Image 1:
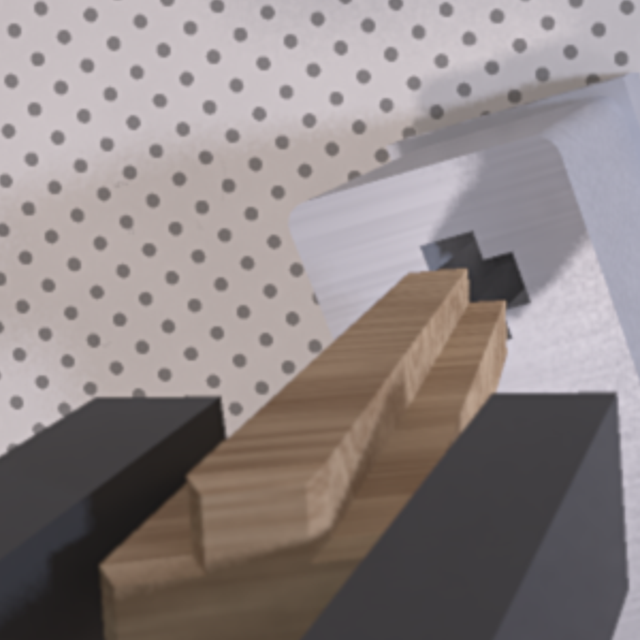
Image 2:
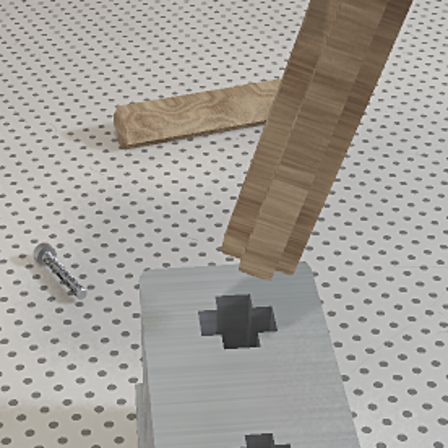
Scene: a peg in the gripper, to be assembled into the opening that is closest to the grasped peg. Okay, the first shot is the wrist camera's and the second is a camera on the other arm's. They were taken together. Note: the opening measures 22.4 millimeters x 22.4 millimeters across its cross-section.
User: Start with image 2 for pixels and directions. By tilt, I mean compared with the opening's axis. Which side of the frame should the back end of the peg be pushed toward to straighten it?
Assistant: Left

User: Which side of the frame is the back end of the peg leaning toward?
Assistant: Right

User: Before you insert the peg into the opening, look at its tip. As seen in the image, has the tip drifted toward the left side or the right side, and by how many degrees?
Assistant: The left side, 15 degrees

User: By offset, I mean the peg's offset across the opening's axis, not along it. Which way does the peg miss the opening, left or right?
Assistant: right

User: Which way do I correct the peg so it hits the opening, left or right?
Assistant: left

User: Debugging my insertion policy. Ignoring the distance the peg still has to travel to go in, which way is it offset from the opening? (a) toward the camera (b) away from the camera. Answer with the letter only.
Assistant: b

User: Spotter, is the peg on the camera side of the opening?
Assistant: No

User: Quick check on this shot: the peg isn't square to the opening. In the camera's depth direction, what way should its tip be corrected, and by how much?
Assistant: Away from the camera, 7°

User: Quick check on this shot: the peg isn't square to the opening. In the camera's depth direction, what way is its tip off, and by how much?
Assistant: Toward the camera, 7°

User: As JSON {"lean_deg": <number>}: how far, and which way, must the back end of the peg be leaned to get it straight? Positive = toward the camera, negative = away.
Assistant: {"lean_deg": 7}

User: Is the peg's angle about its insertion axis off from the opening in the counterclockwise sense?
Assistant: No.

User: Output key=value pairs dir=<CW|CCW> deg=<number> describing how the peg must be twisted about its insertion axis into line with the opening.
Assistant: dir=CCW deg=16

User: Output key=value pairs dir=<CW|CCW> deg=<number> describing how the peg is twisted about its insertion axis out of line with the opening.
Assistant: dir=CW deg=16
